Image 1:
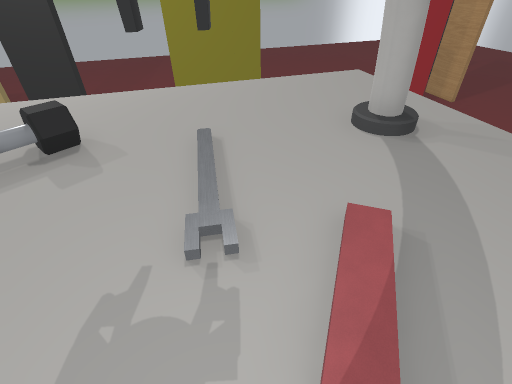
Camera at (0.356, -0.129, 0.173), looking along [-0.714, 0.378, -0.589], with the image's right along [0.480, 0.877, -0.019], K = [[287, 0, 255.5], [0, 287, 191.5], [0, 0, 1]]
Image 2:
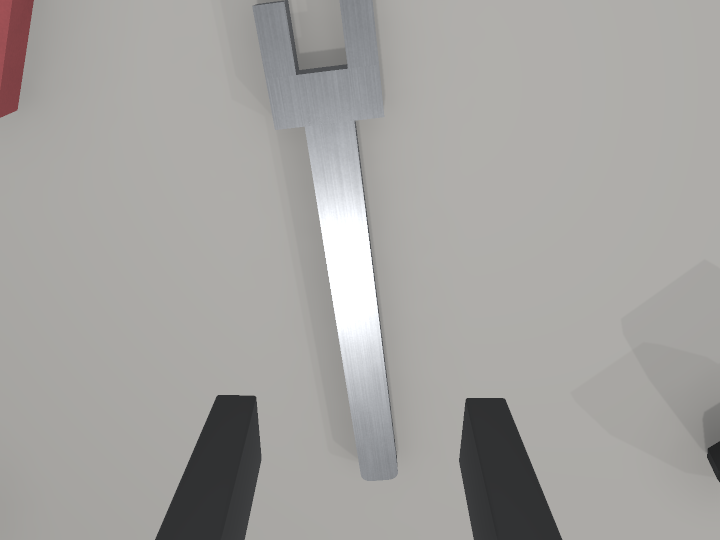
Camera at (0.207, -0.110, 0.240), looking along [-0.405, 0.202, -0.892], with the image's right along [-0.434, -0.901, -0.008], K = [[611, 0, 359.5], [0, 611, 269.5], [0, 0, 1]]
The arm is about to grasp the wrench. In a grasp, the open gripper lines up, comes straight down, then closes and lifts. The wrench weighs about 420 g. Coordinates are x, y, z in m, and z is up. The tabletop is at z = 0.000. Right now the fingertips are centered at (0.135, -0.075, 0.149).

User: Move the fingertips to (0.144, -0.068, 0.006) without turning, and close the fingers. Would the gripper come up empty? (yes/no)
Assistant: no

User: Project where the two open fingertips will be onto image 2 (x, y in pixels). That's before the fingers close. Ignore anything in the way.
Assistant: (288, 173) and (386, 174)
